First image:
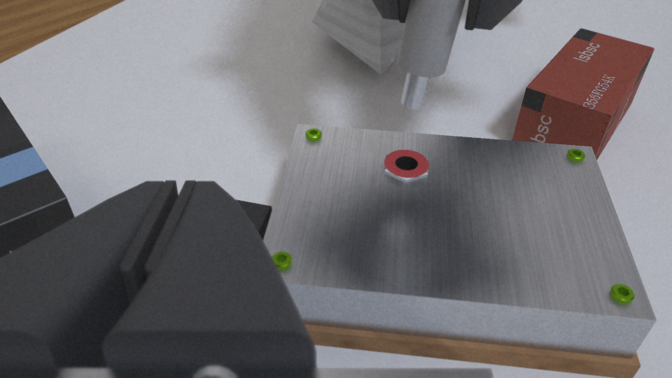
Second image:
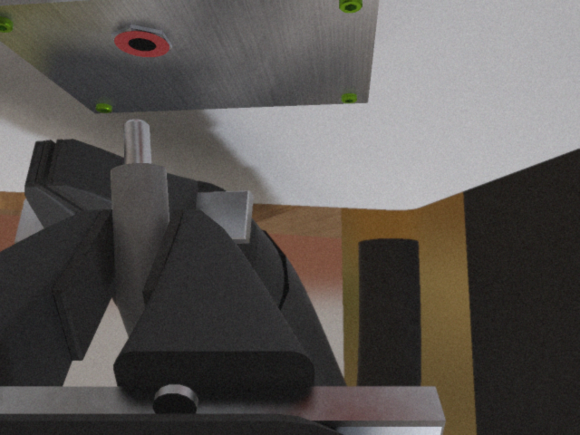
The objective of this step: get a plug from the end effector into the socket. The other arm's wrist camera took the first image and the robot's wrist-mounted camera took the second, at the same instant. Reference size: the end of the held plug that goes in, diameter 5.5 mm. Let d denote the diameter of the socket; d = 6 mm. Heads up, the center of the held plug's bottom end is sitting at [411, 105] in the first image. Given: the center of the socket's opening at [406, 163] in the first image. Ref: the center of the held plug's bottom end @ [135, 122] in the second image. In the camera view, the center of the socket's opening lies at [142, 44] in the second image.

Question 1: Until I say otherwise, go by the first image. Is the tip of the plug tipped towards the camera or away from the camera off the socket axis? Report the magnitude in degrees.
2° towards

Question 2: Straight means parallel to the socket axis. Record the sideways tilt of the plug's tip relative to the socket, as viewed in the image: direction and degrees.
Left, 6°

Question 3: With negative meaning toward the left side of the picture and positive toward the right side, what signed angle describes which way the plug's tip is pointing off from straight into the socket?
-6°

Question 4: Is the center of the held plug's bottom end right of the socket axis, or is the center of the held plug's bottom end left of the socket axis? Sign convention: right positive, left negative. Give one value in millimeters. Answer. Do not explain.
-0.6

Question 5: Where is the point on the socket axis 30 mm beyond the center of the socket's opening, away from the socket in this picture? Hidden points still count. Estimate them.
[418, 60]

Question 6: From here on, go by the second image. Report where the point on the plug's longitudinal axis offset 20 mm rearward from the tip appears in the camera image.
[141, 212]

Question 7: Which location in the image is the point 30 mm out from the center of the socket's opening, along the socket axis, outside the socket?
[135, 176]

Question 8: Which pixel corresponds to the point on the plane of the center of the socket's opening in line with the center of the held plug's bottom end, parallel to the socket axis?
[139, 44]

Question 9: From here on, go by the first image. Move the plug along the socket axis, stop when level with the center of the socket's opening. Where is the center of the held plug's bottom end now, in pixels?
[404, 163]

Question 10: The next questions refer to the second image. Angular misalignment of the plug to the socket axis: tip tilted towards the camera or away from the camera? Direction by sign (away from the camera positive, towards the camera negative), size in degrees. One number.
4

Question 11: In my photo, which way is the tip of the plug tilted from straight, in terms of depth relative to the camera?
Away from the camera

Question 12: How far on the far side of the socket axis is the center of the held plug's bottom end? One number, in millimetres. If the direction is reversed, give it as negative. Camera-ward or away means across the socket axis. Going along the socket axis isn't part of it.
0.3

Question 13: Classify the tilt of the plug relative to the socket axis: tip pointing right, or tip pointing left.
left

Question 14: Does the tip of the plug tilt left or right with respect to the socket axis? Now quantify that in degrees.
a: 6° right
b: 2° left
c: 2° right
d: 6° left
d
